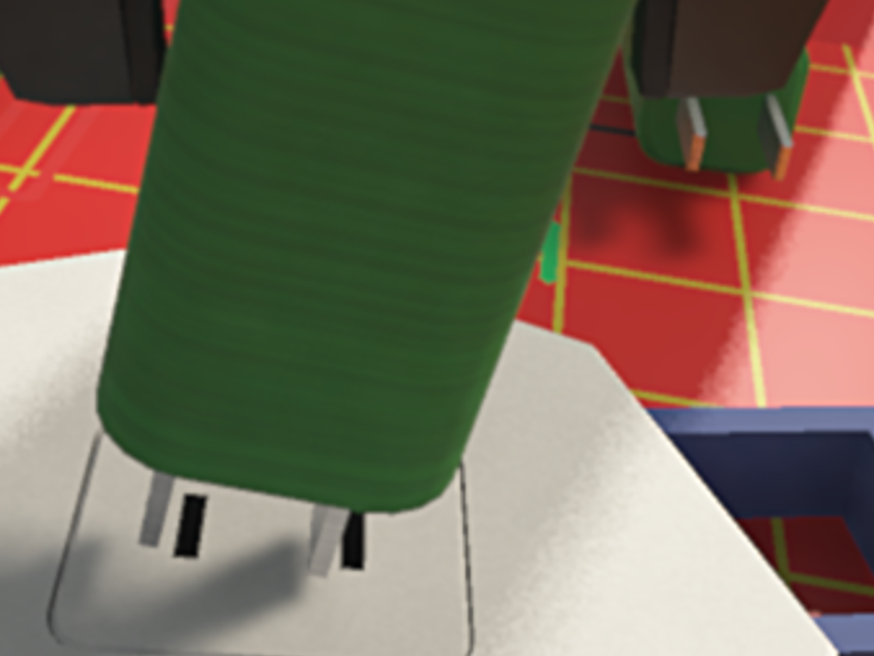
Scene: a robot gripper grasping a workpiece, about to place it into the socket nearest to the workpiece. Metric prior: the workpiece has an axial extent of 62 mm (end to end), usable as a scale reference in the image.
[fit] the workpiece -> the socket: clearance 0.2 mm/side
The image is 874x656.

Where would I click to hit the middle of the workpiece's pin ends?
(236, 532)
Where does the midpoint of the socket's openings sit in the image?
(272, 531)
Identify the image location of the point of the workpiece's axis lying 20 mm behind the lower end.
(294, 333)
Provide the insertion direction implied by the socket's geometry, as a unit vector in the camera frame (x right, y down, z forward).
[-0.11, 0.89, 0.44]
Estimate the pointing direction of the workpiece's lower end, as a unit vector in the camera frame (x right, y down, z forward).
[-0.26, 0.85, 0.46]
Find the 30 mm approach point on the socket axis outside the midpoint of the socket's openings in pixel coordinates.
(302, 209)
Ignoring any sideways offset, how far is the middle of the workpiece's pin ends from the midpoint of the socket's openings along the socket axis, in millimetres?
2.1 mm
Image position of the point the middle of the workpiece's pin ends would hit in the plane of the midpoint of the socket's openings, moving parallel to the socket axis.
(234, 552)
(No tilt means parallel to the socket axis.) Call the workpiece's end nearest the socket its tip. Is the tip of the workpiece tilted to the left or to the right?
The tip is tilted to the left.
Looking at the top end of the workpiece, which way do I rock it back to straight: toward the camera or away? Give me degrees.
Away from the camera, 2.3°
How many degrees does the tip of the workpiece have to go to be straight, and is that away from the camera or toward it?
2.3°, toward the camera
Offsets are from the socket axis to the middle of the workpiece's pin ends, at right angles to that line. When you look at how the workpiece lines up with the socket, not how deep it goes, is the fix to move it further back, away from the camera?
Yes
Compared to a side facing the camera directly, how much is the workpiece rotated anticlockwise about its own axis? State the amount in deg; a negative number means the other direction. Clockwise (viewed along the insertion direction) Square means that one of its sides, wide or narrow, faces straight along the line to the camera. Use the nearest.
6.8
